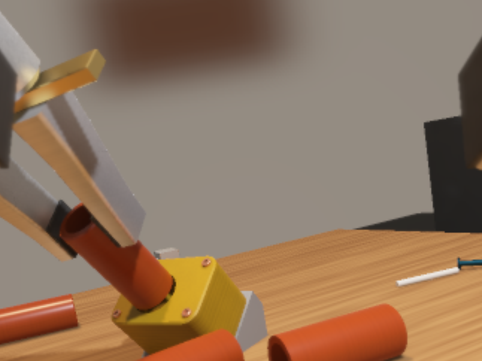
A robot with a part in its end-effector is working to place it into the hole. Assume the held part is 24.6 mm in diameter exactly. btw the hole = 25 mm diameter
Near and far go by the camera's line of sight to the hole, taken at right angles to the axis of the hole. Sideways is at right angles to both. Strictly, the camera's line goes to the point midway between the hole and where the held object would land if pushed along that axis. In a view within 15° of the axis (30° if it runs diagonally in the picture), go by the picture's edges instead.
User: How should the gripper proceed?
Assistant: It's lined up and straight, so guide it straight in.
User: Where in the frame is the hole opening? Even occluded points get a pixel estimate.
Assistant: [155, 292]
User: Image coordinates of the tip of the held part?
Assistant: [151, 289]
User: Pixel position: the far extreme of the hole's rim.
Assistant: [145, 282]
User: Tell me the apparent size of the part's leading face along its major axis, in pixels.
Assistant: 48 px
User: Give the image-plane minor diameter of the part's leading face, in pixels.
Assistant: 30 px
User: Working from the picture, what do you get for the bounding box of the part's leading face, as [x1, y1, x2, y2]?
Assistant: [131, 270, 172, 309]
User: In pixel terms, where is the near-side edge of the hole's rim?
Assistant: [165, 303]
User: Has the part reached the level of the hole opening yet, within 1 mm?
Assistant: no
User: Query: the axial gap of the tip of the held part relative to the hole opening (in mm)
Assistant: 3 mm
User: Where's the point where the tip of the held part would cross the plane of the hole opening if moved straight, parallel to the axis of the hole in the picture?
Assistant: [155, 292]
